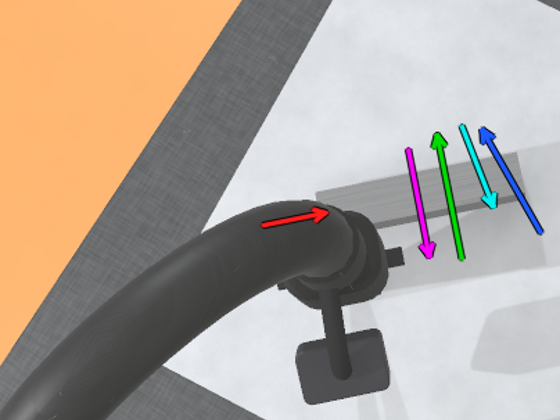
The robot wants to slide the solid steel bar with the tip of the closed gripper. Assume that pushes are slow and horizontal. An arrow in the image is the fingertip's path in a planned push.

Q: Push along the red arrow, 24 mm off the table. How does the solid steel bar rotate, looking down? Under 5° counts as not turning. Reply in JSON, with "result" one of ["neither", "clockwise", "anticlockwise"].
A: {"result": "neither"}
